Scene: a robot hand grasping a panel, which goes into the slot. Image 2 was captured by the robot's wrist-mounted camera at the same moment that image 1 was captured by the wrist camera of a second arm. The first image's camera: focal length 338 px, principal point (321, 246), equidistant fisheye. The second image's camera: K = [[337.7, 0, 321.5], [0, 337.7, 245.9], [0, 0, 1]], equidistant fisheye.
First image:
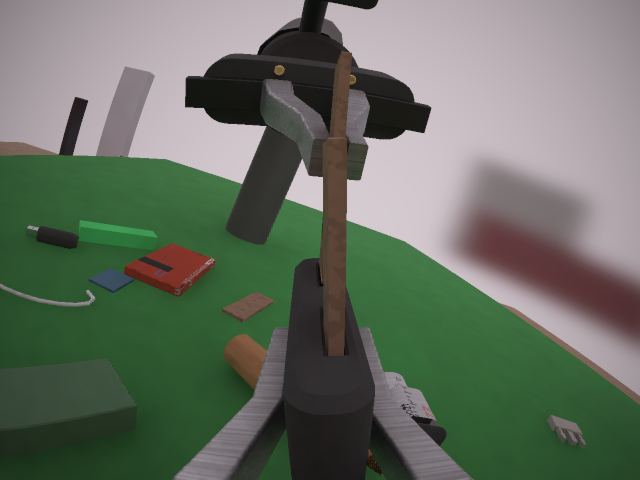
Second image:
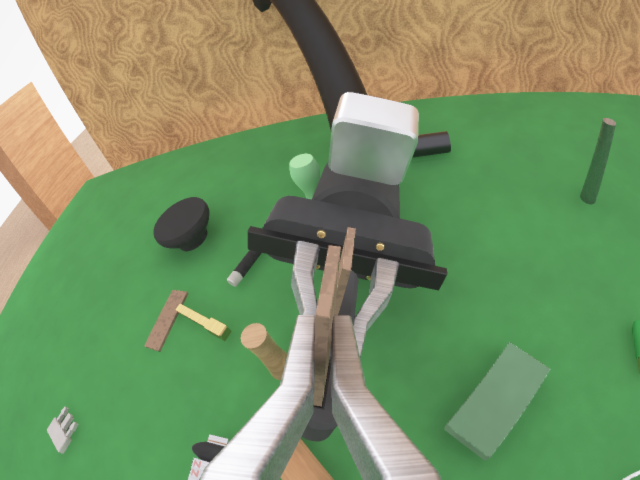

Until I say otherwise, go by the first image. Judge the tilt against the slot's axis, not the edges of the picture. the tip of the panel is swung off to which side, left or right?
left

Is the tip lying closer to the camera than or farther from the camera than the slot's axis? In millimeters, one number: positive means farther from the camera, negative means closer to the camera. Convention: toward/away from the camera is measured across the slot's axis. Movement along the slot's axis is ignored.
0.0

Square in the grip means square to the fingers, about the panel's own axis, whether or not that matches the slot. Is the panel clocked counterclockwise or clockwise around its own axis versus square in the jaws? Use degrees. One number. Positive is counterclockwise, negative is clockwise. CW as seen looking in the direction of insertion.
-7.6

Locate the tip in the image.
(324, 272)

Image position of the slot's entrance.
(324, 273)

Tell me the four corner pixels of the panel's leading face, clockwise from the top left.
(319, 262), (327, 262), (331, 284), (321, 284)

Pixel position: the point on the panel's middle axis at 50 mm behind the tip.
(339, 103)

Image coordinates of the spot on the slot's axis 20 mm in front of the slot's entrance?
(324, 207)

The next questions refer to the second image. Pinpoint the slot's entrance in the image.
(322, 381)

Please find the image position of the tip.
(321, 381)

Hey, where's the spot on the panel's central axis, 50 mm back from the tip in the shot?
(327, 309)

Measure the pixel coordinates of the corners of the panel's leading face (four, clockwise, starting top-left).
(321, 357), (329, 358), (321, 406), (313, 405)

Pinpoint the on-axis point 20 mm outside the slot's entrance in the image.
(328, 361)

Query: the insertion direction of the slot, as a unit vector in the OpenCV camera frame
[-0.11, 0.67, 0.73]

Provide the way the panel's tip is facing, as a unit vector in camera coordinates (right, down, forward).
[-0.03, 0.69, 0.73]

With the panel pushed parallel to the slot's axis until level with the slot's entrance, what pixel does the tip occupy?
(321, 381)

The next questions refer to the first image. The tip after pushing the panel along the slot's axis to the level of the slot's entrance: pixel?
(324, 273)
